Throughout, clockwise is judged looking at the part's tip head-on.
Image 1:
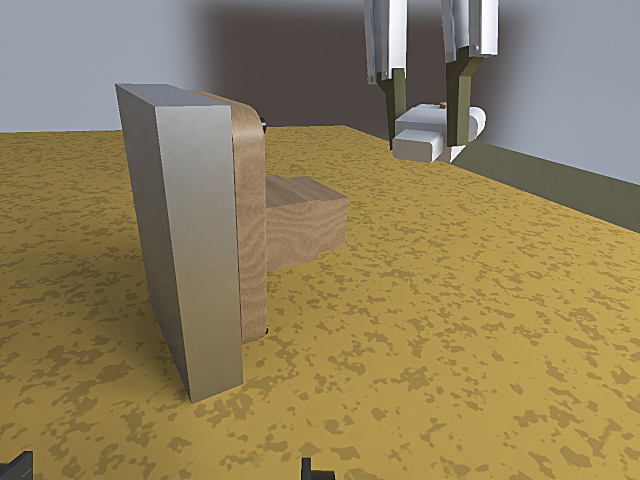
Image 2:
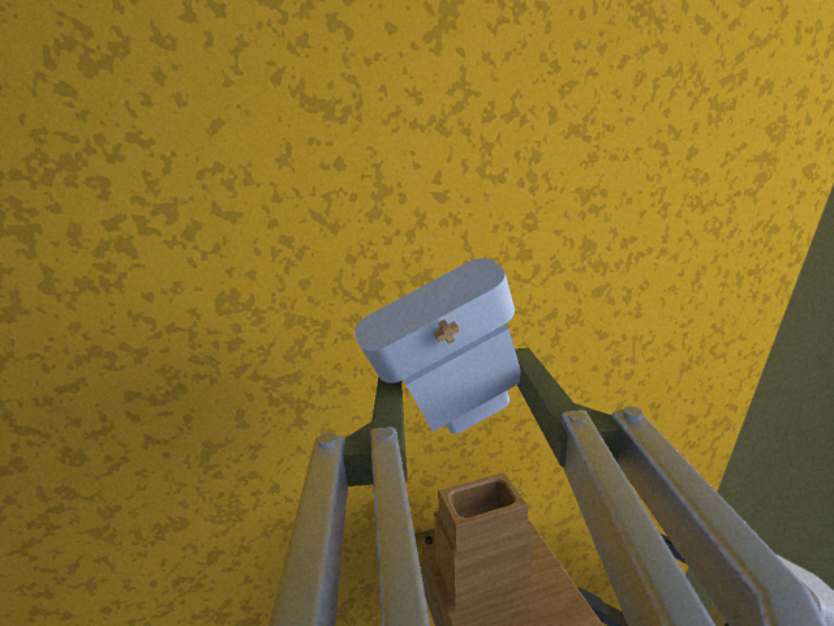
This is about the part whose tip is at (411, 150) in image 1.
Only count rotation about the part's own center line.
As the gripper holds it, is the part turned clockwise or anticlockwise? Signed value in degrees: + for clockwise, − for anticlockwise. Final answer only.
16
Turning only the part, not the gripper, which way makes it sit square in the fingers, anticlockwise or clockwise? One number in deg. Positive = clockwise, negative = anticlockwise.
-16
